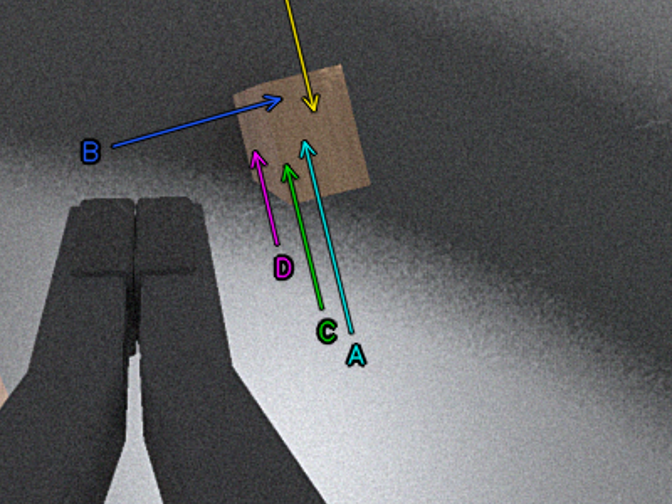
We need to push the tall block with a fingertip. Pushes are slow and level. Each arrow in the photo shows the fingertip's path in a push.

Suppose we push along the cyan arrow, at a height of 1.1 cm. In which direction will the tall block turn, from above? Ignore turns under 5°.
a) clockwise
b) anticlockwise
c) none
b
